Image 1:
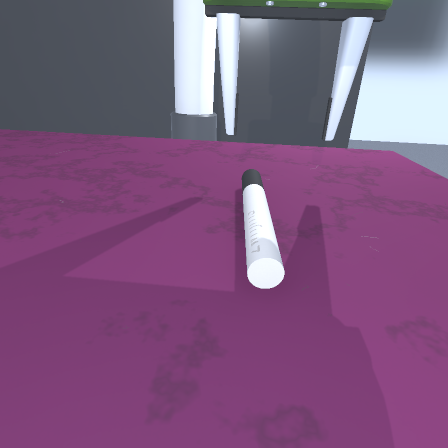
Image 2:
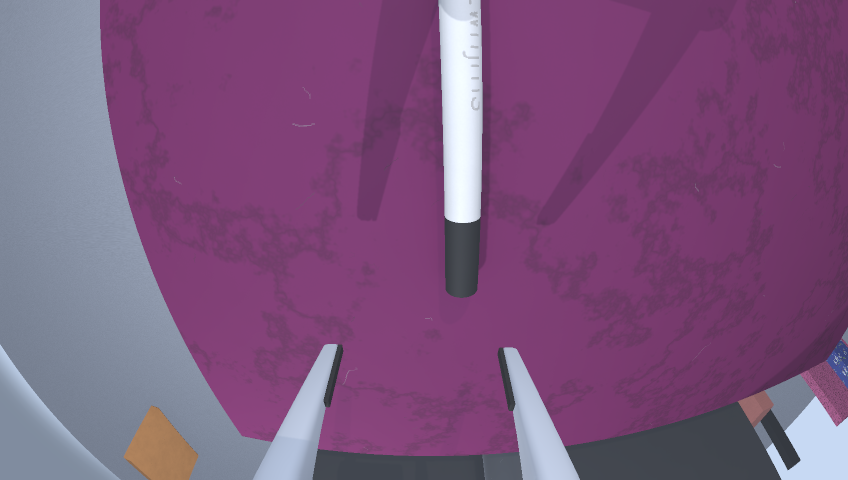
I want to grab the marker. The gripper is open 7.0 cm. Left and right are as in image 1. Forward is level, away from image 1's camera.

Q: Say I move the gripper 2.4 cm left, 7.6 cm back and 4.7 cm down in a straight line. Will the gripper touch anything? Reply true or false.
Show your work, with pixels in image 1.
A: Path of the gripper's tip: (278, 137) to (252, 228)
Height above the table: 4.1 cm to -0.6 cm
After 8.2 cm, a finger hits the table at (204, 210).
Answer: true
